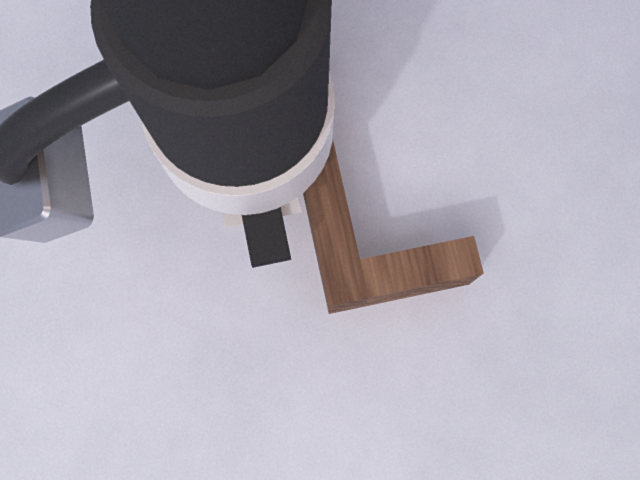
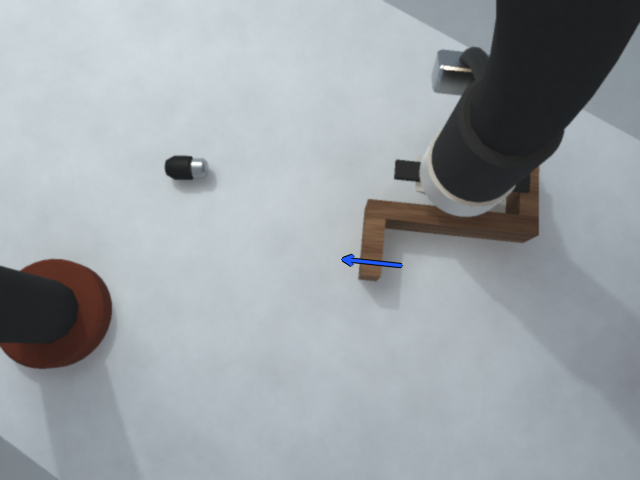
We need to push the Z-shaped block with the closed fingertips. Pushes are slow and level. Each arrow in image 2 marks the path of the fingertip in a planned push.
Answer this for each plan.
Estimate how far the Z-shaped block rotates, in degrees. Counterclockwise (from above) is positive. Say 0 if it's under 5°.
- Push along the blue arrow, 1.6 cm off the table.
-11
